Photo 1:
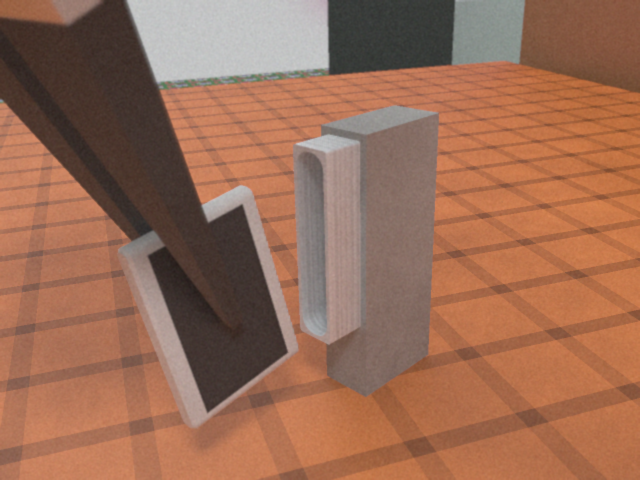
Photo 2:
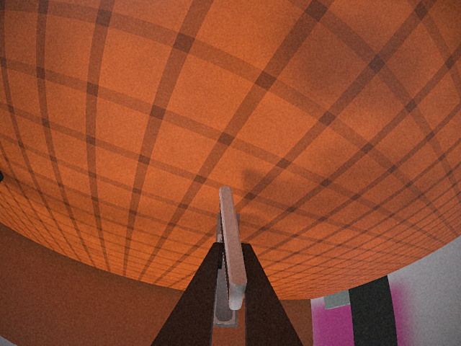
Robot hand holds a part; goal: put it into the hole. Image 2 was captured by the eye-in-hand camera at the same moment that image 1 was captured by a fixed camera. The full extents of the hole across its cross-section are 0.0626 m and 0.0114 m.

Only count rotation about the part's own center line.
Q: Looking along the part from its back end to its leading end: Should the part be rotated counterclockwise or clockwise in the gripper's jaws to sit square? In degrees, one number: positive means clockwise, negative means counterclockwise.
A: 8.2
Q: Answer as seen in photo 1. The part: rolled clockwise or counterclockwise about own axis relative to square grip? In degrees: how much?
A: counterclockwise, 8.2 degrees
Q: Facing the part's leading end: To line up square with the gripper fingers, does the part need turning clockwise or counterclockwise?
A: counterclockwise
